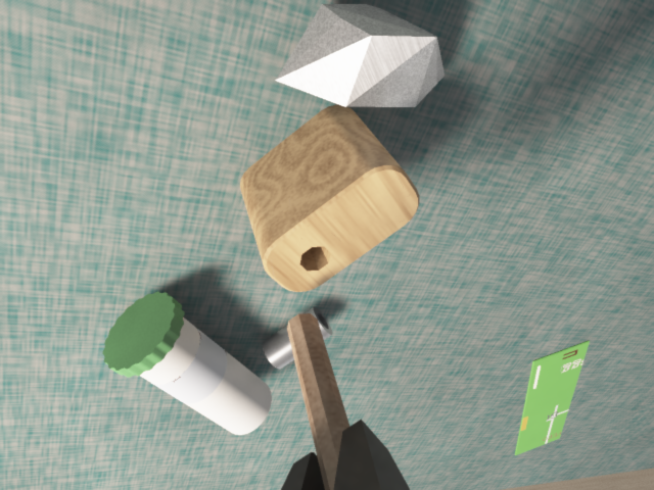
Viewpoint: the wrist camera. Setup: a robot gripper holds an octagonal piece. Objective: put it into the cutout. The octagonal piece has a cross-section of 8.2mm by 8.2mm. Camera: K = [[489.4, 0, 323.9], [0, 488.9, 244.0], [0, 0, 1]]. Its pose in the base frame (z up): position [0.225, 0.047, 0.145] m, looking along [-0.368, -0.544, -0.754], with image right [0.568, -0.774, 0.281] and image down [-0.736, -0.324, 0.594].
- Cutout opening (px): [315, 258]
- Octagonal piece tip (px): [302, 324]
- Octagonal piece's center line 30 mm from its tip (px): [327, 418]
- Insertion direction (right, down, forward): [-0.28, -0.59, 0.75]

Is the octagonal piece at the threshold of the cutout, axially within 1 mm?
No
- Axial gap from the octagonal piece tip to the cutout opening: 11.0 mm
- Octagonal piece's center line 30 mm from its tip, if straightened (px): [334, 416]

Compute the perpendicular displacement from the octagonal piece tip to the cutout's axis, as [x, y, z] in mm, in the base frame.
[14.9, 2.2, 0.0]

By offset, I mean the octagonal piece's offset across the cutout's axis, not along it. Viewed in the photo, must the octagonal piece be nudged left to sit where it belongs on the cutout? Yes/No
No

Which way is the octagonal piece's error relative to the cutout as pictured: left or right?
Left

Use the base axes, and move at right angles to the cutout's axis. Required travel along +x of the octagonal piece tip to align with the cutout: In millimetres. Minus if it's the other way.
14.9

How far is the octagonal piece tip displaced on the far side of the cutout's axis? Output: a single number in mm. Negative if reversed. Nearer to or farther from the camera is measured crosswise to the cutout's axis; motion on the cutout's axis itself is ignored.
11.2

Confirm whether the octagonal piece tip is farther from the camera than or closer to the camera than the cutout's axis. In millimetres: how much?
Farther, 11.2 mm

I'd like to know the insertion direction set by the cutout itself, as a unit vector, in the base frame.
[0.00, 0.00, -1.00]

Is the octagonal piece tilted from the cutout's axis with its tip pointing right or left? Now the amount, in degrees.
Right, 3°

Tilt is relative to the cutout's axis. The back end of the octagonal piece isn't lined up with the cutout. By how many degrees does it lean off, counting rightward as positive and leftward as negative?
-3°
